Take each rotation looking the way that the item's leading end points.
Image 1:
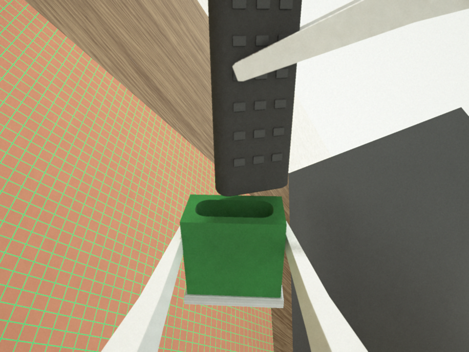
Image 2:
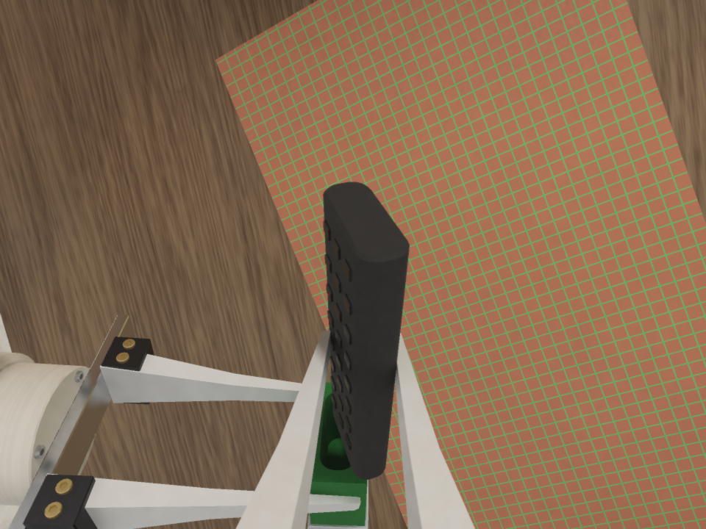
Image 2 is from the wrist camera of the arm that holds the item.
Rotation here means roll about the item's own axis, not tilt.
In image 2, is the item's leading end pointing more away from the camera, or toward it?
Away
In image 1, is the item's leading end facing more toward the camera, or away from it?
Away
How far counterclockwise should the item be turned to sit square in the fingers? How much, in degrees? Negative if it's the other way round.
-21
